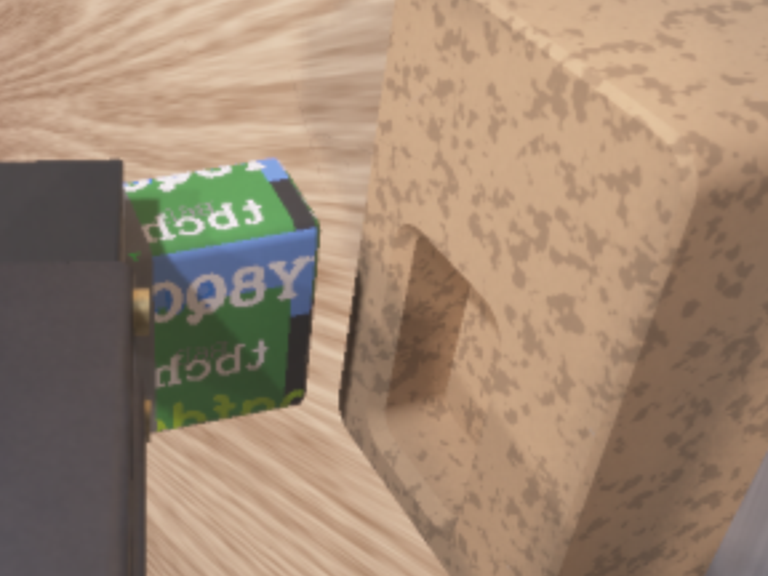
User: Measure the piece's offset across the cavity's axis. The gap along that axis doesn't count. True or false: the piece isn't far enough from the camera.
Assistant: False
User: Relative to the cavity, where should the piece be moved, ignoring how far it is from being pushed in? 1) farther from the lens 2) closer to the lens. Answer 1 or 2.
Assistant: 2
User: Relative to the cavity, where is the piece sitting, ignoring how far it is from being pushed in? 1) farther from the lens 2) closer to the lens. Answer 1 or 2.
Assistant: 1
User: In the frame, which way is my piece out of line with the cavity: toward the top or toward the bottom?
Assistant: top
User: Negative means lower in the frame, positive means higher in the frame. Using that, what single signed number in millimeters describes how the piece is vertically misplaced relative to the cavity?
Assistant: +18.4 mm
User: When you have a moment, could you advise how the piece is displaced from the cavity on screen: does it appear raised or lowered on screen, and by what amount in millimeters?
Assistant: Raised, 18.4 mm
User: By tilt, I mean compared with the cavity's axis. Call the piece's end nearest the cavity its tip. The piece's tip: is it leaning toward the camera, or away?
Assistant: toward
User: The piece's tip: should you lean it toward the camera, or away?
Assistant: away
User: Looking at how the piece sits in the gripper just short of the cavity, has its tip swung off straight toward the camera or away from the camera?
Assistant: Its tip has swung 5° toward the camera.
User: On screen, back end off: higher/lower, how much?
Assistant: Higher, 4°
